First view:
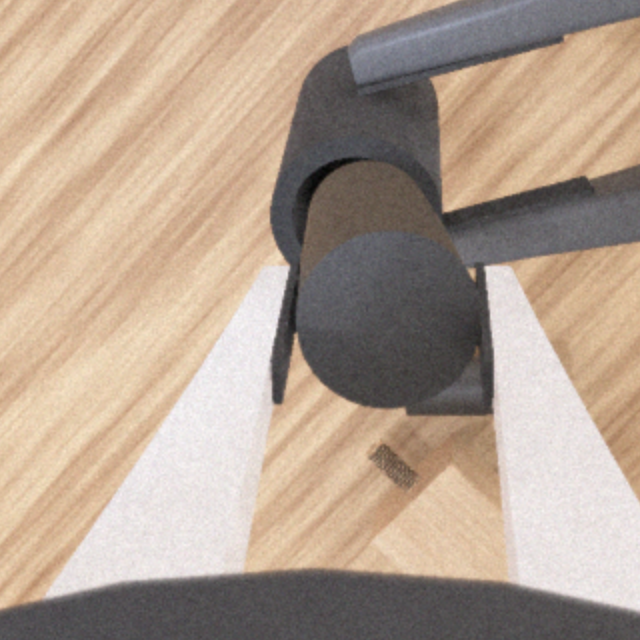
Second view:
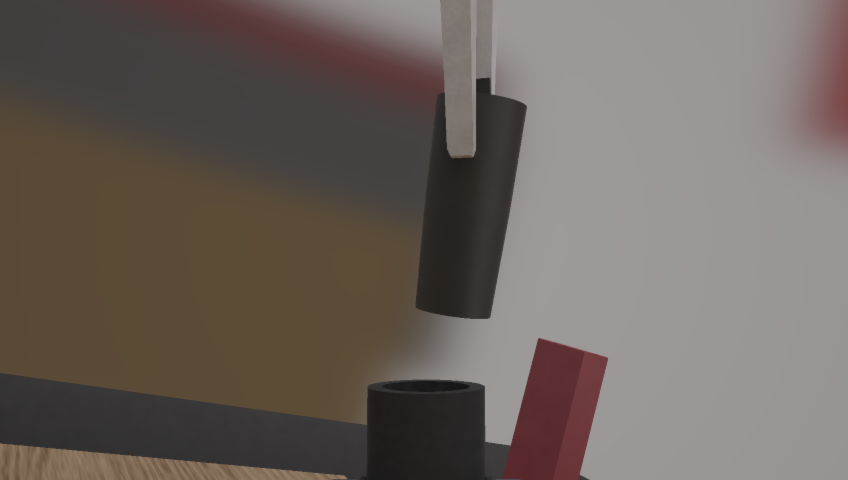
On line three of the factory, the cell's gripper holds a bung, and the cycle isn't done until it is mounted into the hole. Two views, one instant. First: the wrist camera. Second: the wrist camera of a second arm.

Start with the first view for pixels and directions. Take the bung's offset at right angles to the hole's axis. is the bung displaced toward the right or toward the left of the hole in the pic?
toward the right
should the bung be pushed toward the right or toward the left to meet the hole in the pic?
toward the left
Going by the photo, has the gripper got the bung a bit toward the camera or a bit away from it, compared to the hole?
A bit toward the camera, 5 mm.
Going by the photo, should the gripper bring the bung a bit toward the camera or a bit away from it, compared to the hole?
A bit away from the camera, 5 mm.
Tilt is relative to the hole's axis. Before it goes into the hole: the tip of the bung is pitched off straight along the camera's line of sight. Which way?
Away from the lens
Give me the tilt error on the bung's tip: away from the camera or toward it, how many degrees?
Away from the camera, 10°
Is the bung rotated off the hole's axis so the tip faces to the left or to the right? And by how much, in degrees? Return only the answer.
4° left
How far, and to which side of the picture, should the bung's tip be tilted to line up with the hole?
4° to the right
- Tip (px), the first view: (368, 219)
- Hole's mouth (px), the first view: (356, 217)
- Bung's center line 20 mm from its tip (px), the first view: (378, 268)
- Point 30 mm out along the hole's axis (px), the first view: (343, 333)
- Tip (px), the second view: (452, 311)
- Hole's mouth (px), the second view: (426, 386)
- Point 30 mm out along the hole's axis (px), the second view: (426, 217)
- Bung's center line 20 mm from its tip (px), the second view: (468, 197)
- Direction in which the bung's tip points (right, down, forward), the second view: [-0.14, 0.99, 0.02]
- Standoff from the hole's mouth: 13 mm
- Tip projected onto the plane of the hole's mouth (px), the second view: (453, 388)
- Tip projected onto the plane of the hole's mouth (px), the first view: (372, 177)
